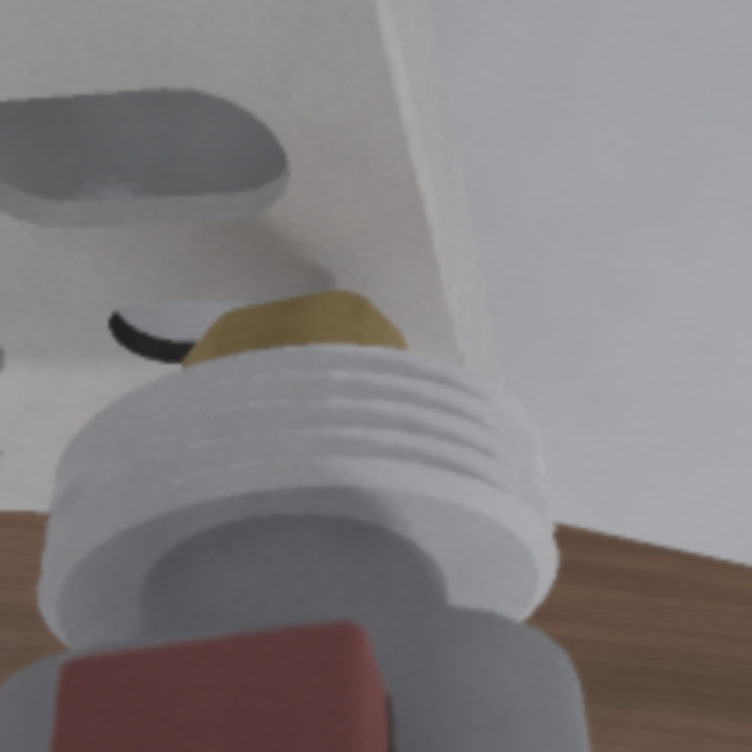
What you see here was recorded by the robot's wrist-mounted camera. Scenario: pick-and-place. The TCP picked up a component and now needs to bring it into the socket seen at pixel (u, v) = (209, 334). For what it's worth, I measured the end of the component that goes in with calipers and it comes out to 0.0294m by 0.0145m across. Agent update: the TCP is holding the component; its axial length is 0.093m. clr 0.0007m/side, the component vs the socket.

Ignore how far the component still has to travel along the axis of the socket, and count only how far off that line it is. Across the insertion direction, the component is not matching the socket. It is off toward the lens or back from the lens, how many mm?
Toward the lens, 17.7 mm.
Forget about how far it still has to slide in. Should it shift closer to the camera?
No
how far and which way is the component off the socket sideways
11.2 mm right
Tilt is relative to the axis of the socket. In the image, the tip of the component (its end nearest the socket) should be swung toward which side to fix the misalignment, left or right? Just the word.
right
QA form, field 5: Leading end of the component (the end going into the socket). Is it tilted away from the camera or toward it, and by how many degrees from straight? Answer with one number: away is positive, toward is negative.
18°
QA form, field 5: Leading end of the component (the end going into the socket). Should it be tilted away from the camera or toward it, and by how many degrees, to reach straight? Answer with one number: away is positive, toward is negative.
-18°
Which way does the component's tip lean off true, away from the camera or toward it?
Away
